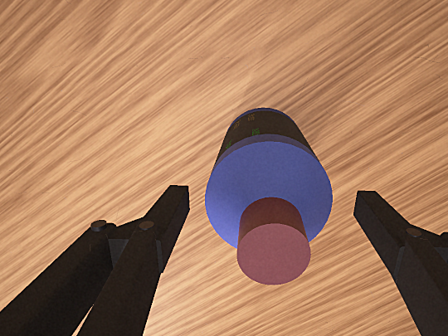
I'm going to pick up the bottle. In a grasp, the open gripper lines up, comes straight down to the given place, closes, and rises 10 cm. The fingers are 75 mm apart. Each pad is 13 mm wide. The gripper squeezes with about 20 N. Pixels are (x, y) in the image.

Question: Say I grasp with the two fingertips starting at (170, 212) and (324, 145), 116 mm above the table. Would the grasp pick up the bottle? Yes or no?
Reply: No
